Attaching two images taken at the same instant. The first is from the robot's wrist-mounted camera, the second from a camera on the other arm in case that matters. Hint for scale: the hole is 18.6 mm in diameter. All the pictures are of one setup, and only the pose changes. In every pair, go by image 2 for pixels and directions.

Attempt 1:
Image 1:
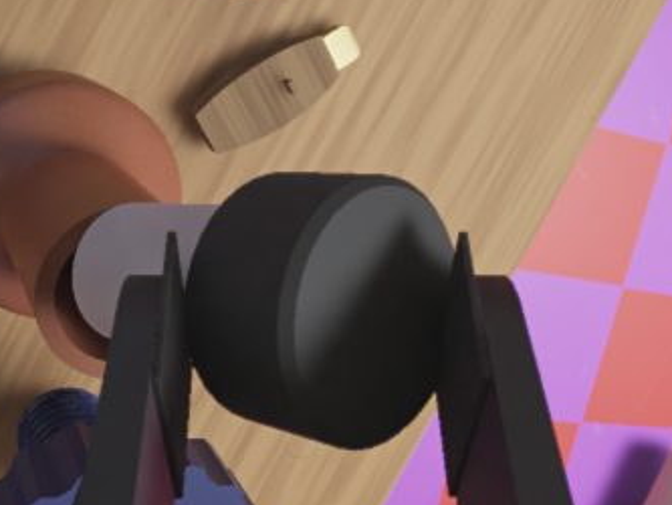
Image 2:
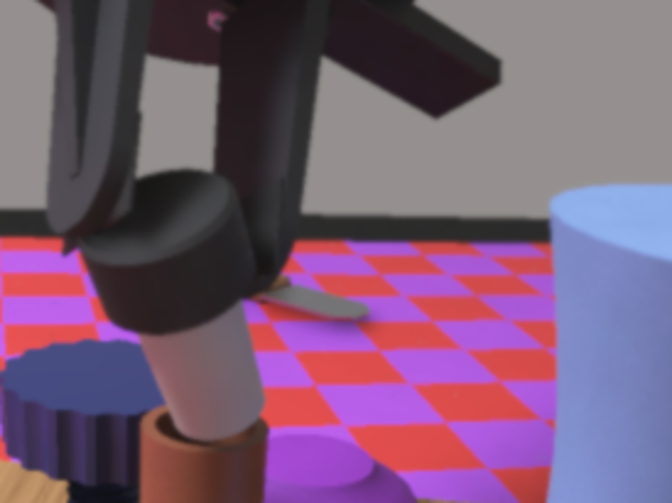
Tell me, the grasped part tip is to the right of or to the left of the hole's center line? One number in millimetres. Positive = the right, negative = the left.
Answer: 2
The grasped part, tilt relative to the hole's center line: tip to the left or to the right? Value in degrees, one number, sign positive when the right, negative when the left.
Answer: 17
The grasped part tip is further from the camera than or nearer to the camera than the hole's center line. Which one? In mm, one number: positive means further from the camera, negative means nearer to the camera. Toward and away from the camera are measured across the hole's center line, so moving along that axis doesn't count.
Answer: -4

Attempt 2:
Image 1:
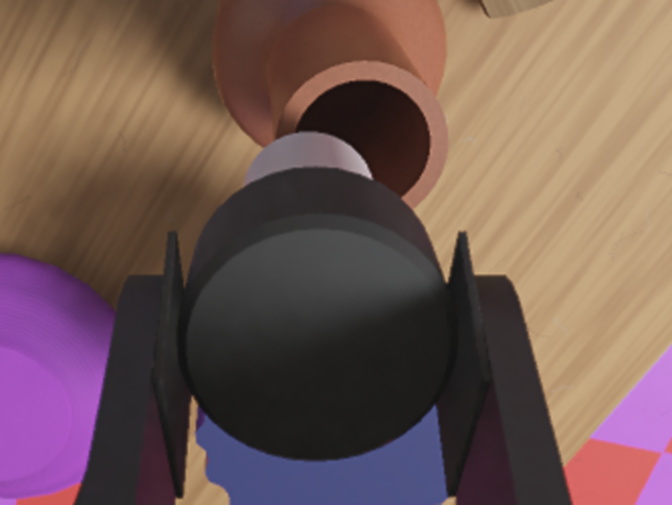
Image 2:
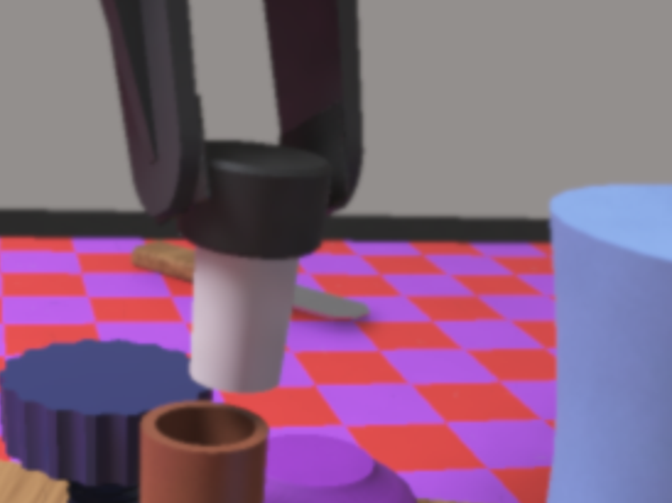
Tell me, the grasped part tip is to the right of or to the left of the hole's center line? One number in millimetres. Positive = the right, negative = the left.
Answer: 5
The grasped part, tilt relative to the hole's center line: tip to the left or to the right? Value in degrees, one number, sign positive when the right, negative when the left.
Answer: -2
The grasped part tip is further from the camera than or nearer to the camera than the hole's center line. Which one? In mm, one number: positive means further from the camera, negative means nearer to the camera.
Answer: 7

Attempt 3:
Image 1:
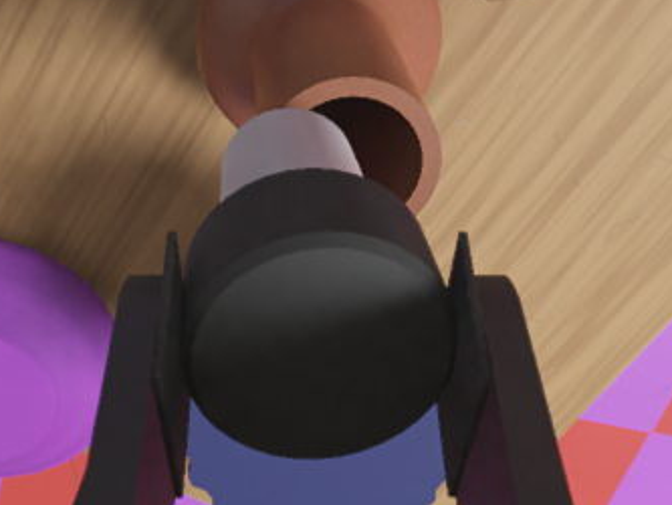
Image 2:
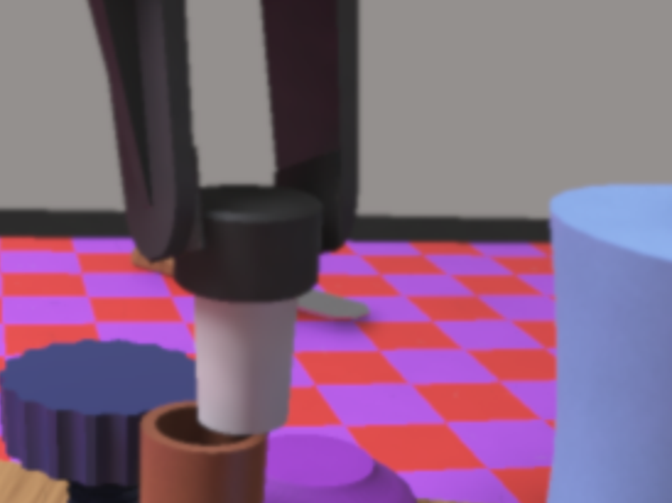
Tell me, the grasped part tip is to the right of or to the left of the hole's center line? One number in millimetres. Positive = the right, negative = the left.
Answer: 7
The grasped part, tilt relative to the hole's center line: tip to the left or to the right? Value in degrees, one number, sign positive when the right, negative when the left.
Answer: 2
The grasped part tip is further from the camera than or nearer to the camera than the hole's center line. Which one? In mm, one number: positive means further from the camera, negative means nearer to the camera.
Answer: 4

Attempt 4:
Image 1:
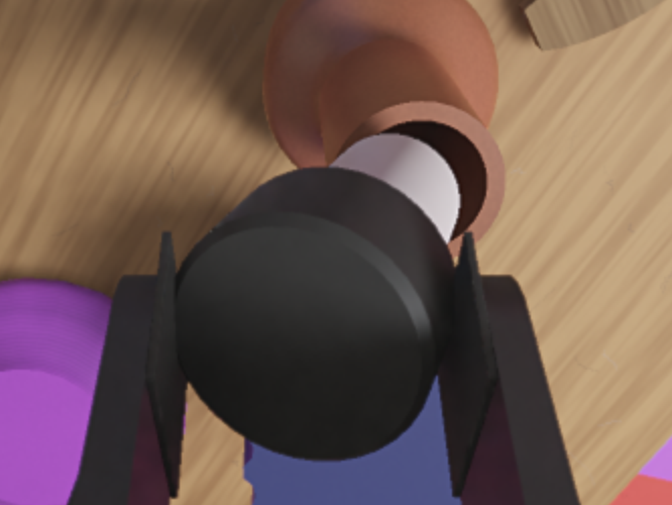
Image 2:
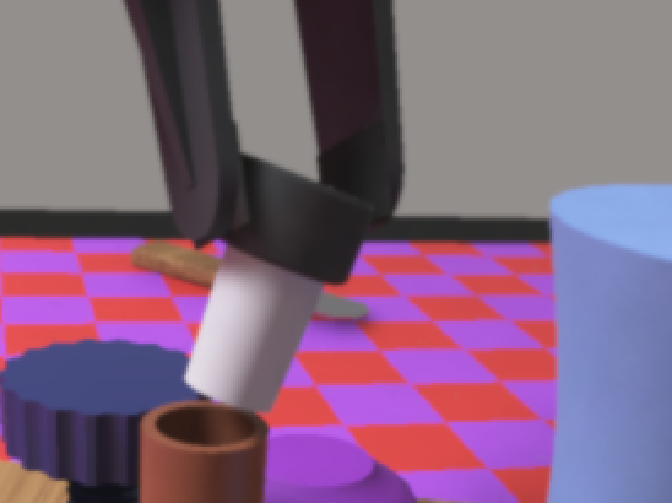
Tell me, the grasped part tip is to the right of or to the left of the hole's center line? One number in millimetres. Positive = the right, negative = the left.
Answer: 4
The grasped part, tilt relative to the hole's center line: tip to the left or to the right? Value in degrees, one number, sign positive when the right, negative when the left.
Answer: -17
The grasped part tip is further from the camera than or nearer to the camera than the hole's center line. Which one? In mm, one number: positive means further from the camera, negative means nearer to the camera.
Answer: 1

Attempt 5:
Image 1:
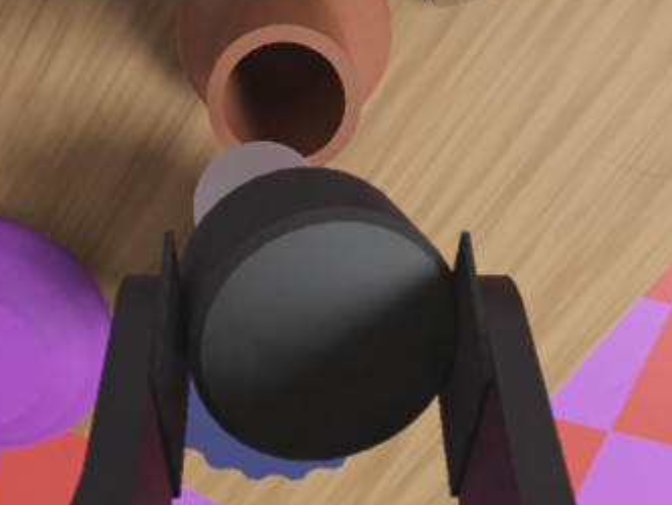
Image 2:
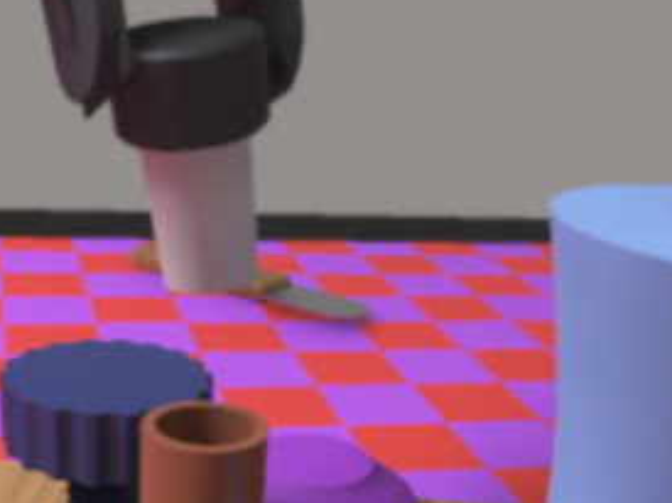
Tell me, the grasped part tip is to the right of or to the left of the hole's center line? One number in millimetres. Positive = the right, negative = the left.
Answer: 0
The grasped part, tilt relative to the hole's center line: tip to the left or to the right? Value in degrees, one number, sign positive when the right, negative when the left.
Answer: 9
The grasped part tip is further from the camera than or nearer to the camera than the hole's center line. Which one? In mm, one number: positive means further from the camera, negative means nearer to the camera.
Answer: 7
